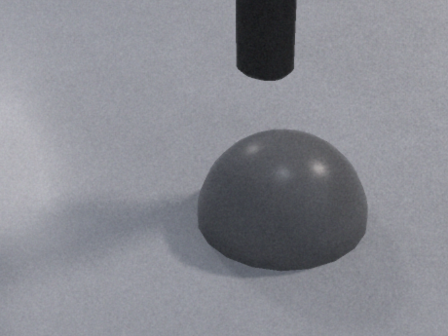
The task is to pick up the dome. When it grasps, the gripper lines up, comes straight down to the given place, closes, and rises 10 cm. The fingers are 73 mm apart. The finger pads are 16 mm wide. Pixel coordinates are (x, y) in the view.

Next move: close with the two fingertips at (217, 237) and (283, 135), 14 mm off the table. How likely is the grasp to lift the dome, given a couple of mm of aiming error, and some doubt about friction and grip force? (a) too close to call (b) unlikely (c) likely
a
